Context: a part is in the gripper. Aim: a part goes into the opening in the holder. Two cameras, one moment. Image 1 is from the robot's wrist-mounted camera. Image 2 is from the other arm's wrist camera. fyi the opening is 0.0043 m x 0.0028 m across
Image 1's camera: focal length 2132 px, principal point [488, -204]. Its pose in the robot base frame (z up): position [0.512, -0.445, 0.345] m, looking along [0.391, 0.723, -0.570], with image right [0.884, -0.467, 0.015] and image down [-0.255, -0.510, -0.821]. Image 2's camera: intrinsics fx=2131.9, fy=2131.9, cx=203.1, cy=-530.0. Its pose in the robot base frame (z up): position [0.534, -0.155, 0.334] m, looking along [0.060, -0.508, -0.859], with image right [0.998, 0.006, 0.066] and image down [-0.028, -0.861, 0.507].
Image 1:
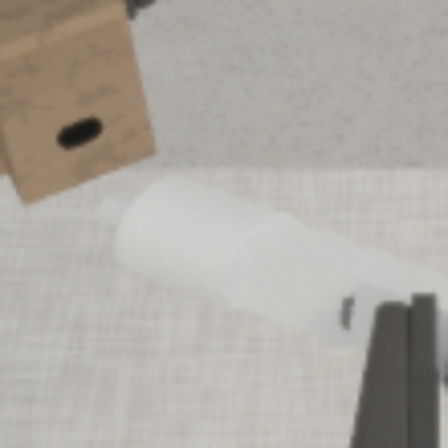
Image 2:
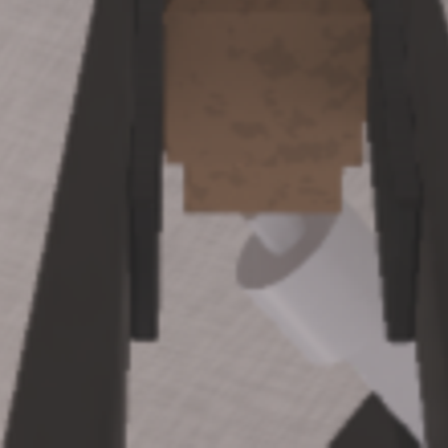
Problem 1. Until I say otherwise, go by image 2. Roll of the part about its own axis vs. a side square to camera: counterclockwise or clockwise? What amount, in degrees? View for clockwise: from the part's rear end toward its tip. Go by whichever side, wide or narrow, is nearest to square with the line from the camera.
Hard to tell from this view: somewhere between 7.0 deg clockwise and 21.0 deg counterclockwise. I'd look again from closer, or from another side.

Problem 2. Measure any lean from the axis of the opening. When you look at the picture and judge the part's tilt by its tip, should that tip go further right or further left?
The tip should go further right.

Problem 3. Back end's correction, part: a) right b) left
b

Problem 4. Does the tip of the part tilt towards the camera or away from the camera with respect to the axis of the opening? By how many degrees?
Towards, 2.1 deg

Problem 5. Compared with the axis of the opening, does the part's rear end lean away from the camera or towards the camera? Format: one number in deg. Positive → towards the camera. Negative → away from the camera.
-2.1

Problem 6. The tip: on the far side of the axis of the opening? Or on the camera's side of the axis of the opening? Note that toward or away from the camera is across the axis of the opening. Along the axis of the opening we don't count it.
Far side

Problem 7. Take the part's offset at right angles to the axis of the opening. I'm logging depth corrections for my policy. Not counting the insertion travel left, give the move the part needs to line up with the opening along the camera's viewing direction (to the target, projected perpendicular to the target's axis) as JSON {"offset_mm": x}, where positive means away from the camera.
{"offset_mm": -2.8}

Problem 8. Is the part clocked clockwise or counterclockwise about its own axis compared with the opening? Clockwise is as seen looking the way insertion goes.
Clockwise

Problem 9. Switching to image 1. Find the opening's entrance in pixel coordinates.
[80, 133]

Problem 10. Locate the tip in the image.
[112, 205]

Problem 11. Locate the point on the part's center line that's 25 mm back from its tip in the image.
[346, 292]

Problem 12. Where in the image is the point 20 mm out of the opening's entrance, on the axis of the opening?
[155, 268]

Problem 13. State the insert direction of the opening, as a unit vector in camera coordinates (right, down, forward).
[-0.47, -0.46, 0.76]

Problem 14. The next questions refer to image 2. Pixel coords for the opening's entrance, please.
[261, 161]

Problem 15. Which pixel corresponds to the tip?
[258, 202]

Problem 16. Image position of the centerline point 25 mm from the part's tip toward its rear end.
[402, 364]

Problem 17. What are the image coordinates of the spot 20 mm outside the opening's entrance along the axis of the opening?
[258, 325]

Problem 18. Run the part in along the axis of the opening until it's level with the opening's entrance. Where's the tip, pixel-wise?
[259, 138]

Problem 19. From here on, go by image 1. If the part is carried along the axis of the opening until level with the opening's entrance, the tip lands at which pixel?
[84, 156]

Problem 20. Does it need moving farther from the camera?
No.
